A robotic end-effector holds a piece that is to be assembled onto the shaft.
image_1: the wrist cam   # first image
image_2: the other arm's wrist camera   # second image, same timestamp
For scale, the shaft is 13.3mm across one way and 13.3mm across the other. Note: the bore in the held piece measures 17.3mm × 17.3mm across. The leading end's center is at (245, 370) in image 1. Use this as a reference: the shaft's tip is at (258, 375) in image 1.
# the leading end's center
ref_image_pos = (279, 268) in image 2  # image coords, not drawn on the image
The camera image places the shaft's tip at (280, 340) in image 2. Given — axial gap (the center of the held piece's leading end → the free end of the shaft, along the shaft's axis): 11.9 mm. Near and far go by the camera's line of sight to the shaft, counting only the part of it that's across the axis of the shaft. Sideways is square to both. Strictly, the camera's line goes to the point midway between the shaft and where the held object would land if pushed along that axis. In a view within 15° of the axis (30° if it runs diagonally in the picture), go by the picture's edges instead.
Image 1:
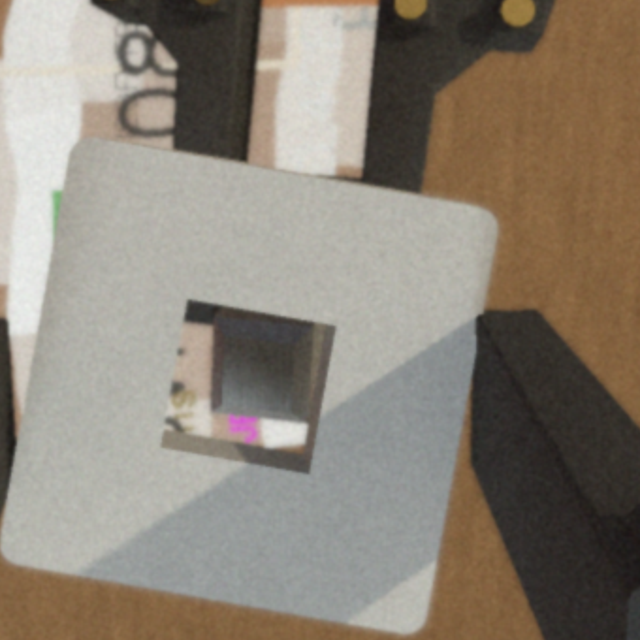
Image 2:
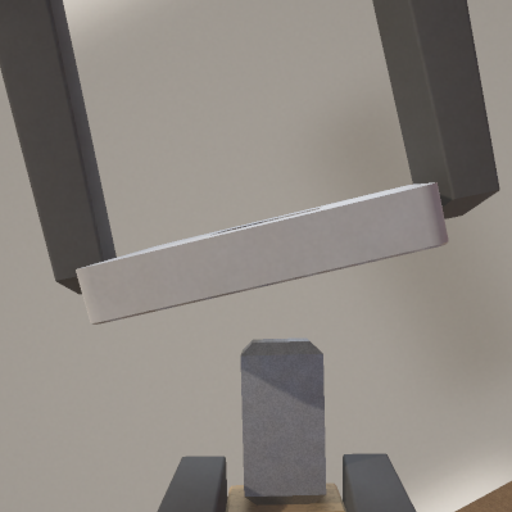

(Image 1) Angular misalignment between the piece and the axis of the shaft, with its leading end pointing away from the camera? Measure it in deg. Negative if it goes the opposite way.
10.3
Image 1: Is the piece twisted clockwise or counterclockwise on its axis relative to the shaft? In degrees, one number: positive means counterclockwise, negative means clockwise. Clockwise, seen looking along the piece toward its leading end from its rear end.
-7.4
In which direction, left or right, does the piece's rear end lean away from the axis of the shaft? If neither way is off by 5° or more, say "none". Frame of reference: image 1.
Right
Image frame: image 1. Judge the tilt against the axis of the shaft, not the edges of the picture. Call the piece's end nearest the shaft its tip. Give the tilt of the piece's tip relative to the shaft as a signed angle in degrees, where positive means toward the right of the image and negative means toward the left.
-8.6°
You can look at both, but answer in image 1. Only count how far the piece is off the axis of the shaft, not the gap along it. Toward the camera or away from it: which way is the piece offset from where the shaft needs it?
Toward
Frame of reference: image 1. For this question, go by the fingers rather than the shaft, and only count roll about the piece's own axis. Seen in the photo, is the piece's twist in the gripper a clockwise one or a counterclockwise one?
It's a clockwise twist.
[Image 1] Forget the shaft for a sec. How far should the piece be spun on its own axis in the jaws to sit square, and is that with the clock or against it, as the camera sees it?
11.6 degrees against the clock
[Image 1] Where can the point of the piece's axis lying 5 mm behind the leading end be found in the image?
(247, 380)
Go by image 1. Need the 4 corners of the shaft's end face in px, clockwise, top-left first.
(224, 336), (295, 344), (291, 413), (221, 405)
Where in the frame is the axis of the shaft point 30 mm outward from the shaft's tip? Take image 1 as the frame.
(213, 464)
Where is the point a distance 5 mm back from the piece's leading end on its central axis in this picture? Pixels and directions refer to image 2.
(271, 238)
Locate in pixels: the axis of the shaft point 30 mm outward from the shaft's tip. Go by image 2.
(276, 160)
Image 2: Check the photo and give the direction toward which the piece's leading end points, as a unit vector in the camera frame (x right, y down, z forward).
[0.23, 0.96, 0.16]
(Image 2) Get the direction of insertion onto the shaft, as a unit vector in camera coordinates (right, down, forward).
[0.03, 1.00, 0.06]
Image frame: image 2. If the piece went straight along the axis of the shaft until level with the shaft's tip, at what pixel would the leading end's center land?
(280, 341)
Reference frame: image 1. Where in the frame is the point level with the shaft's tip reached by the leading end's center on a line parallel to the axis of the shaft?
(260, 342)
